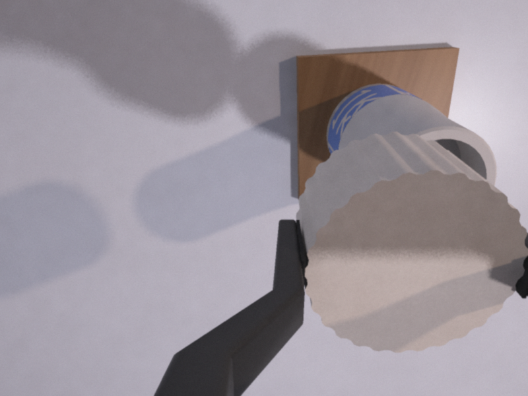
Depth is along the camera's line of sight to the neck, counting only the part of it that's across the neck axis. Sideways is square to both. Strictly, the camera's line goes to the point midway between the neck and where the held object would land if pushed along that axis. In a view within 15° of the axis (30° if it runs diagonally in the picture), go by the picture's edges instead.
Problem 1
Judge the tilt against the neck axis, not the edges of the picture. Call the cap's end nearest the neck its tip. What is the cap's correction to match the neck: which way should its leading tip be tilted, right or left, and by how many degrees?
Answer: Left, 3 degrees
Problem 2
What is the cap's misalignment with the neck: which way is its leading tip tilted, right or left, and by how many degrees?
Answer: Right, 3 degrees
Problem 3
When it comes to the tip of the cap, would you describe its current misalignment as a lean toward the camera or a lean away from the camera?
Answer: Away
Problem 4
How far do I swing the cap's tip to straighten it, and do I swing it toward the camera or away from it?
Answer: 3°, toward the camera
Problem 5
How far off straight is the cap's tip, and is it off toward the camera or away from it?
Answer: 3°, away from the camera
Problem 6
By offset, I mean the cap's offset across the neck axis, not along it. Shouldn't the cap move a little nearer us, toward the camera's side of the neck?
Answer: No
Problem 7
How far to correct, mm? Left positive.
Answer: -17.4 mm
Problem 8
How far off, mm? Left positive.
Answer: 17.4 mm
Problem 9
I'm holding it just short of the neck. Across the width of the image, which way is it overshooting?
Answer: To the left.
